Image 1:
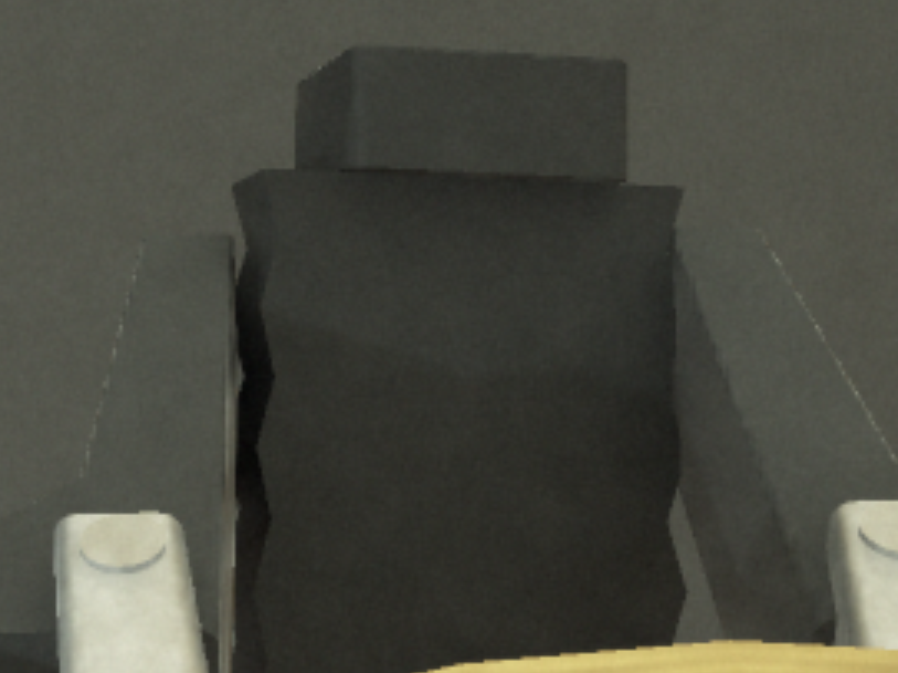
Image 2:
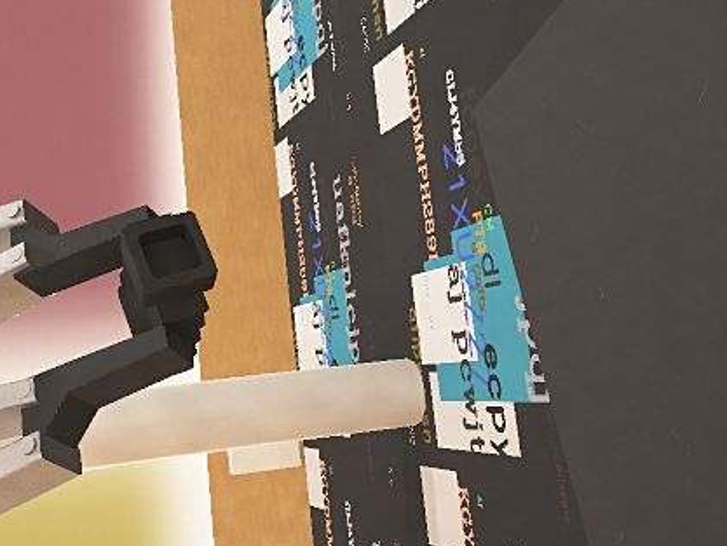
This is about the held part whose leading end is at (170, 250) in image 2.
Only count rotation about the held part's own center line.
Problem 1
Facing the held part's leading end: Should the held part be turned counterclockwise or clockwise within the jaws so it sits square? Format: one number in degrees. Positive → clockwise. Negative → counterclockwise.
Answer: 11
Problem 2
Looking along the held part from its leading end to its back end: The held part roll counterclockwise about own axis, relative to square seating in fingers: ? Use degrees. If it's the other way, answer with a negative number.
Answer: 11
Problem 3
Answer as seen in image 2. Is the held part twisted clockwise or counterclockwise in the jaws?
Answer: counterclockwise
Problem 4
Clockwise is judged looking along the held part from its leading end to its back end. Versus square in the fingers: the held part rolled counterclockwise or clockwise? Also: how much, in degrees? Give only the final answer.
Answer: counterclockwise, 11°
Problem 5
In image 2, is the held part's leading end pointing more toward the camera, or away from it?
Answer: toward
